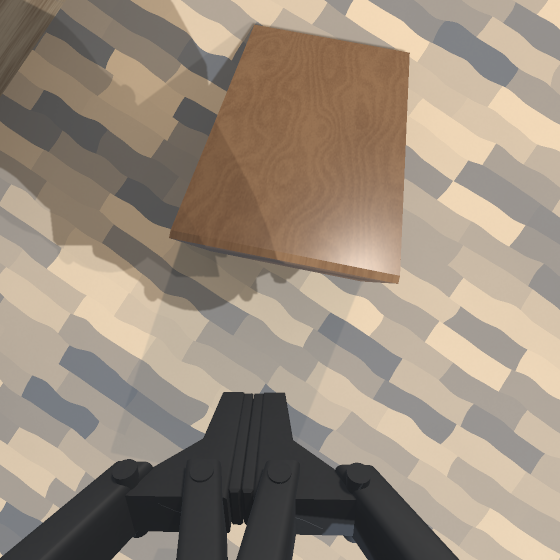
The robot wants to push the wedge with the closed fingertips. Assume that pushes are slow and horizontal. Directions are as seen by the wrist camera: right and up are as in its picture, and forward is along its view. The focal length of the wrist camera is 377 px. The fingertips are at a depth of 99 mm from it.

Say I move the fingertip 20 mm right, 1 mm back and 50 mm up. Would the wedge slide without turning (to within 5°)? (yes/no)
no

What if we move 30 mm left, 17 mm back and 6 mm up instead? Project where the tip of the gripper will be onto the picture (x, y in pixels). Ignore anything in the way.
(113, 407)

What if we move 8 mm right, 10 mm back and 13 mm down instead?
(285, 476)
